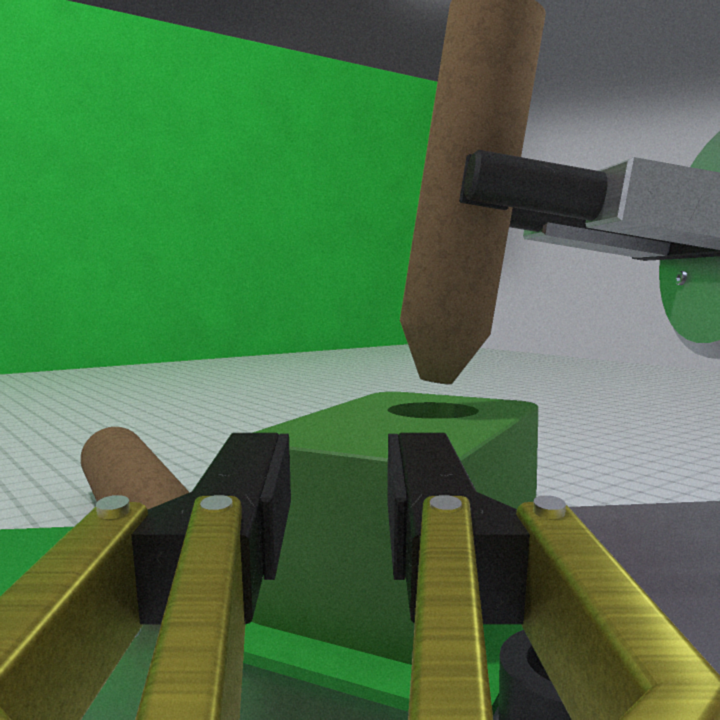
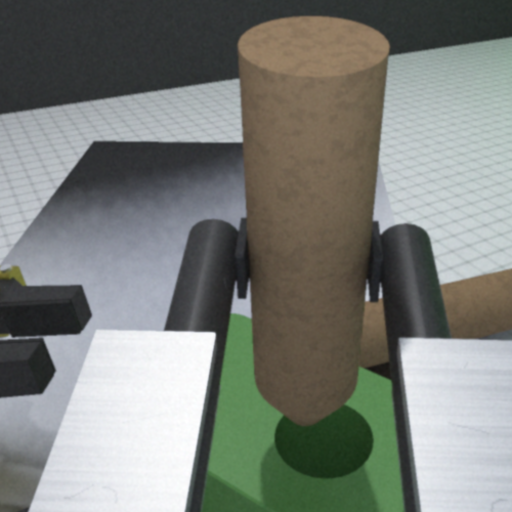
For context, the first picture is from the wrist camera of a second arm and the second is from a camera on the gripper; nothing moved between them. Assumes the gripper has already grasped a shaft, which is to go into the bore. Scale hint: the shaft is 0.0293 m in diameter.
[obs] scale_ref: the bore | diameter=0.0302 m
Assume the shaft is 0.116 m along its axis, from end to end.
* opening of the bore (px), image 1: [432, 409]
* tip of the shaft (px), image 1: [436, 381]
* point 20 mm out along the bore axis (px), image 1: [433, 349]
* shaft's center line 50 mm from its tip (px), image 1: [461, 225]
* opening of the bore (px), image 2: [323, 436]
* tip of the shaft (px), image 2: [305, 410]
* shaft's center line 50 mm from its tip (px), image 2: [308, 288]
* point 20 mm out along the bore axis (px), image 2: [325, 386]
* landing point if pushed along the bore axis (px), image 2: [304, 435]
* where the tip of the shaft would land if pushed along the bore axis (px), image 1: [435, 413]

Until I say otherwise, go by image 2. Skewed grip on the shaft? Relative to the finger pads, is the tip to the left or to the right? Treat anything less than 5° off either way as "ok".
ok

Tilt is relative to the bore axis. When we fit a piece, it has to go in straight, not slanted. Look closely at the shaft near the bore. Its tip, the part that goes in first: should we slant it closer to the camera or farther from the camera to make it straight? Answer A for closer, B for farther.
A

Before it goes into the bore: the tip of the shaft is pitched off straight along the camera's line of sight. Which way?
Away from the lens

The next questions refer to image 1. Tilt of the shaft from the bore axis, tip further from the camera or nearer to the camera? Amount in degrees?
nearer, 2°

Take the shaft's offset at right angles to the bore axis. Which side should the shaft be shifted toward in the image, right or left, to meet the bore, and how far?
Left, 1.0 mm
